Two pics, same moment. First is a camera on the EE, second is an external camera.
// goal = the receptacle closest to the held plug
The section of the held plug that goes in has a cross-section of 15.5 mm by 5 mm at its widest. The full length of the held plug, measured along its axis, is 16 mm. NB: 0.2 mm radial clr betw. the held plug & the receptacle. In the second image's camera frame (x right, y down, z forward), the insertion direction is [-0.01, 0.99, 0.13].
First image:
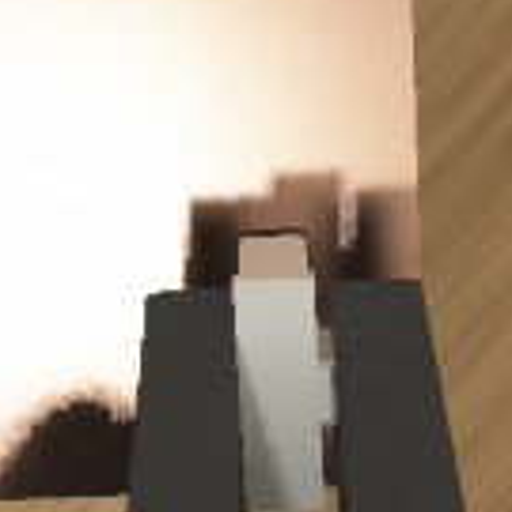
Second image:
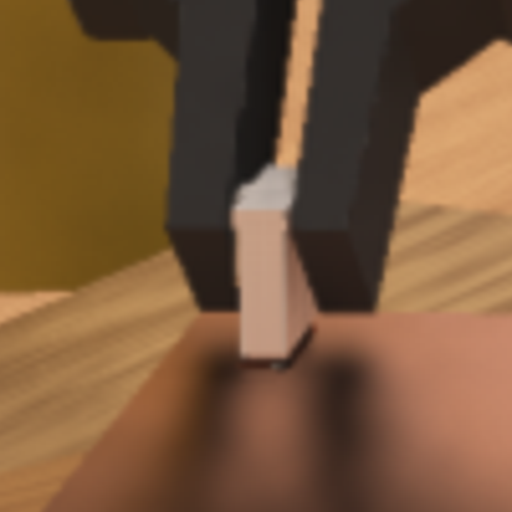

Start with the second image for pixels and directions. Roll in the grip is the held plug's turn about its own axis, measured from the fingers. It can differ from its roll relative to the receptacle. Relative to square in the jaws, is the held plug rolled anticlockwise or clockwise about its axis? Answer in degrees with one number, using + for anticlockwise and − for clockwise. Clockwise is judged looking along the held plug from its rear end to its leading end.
0
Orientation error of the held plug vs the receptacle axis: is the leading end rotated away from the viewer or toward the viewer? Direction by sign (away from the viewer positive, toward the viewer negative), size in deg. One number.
0
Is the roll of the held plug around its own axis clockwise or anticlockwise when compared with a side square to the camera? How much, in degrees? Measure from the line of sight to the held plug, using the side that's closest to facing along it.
Clockwise, 12°
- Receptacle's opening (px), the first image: [277, 326]
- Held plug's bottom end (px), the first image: [277, 331]
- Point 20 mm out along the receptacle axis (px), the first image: [278, 412]
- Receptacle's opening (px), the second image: [279, 347]
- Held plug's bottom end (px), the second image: [279, 336]
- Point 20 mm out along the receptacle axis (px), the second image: [276, 162]
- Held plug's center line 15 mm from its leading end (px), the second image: [276, 197]
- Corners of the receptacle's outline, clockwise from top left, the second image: [270, 325], [320, 326], [289, 370], [237, 369]
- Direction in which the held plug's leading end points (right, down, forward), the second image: [0.00, 0.99, 0.14]
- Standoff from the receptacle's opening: 1.2 mm
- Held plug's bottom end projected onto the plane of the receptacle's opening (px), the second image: [279, 347]
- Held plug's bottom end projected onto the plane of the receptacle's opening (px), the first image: [277, 326]
